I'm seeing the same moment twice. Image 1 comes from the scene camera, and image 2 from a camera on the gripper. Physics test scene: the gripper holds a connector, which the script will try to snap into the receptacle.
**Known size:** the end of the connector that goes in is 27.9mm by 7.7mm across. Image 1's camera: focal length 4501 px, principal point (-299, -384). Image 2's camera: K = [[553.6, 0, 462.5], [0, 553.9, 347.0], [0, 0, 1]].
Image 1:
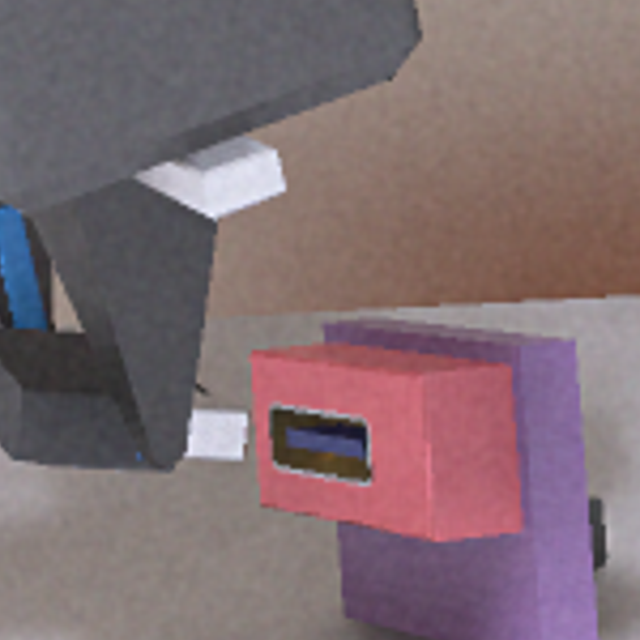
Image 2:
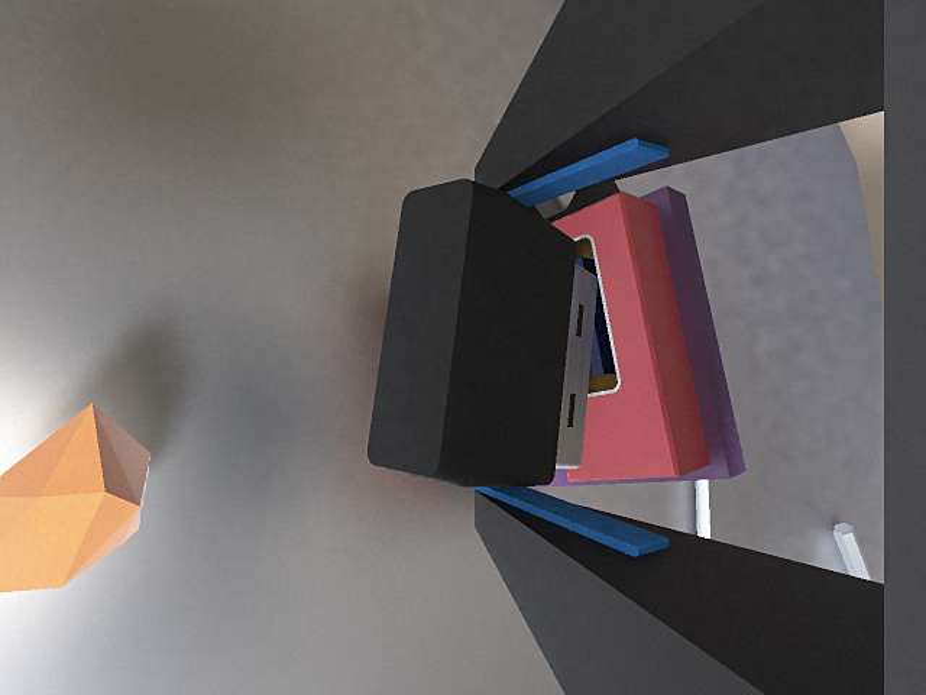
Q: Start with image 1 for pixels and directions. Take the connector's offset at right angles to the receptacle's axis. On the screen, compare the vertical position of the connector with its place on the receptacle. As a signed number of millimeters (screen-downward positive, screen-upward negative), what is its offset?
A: -7 mm
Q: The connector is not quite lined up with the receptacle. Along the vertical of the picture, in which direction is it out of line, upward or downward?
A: Upward
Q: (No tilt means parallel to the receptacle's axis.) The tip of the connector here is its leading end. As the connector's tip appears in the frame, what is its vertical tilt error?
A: Tip tilted down
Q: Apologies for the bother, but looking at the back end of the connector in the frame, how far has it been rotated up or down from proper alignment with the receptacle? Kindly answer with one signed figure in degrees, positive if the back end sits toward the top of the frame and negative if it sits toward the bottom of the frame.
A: +9°
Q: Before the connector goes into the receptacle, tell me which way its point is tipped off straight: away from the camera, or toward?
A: Toward
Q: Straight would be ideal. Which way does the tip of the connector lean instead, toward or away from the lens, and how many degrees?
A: Toward the lens, 8°
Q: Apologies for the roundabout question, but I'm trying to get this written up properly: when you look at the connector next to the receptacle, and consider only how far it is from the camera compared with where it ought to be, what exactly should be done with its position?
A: Move it farther from the camera
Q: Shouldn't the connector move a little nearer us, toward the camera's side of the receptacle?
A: No
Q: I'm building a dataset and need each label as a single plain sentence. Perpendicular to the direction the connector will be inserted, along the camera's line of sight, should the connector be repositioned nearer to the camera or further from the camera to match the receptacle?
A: It should be repositioned further from the camera.
